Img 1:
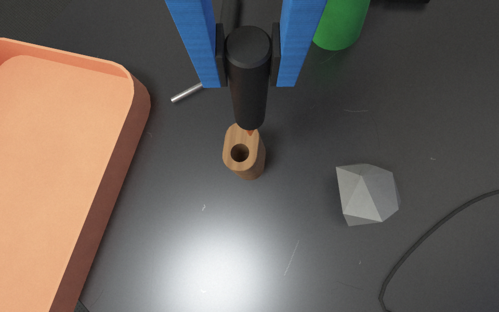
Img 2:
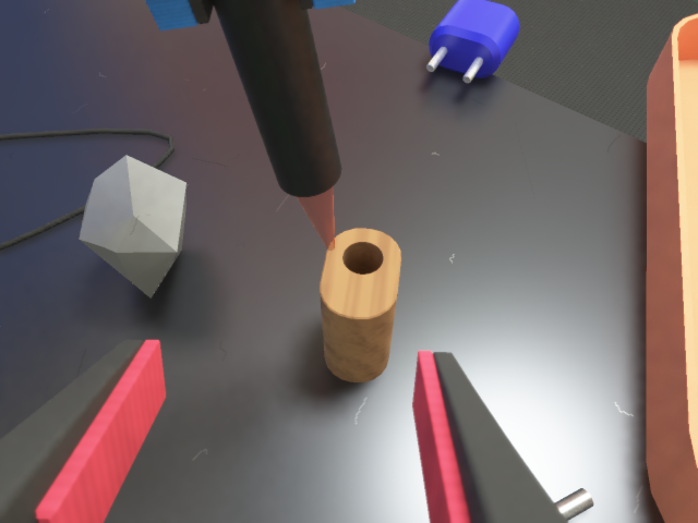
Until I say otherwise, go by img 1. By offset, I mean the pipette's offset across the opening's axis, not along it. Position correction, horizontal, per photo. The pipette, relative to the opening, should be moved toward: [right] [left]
Left

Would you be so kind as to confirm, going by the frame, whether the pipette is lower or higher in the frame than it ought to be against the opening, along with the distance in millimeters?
Higher, 7.5 mm

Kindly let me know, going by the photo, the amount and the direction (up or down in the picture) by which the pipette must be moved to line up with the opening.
Down, 7.5 mm

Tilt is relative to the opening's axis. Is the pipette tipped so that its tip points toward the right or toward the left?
Its tip points toward the left.

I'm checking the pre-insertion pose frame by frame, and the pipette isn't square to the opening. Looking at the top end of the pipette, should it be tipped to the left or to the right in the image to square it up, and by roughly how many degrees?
To the left, about 8.3°

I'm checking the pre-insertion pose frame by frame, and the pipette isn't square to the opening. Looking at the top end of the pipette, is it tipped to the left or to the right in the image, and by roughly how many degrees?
To the right, about 8.3°
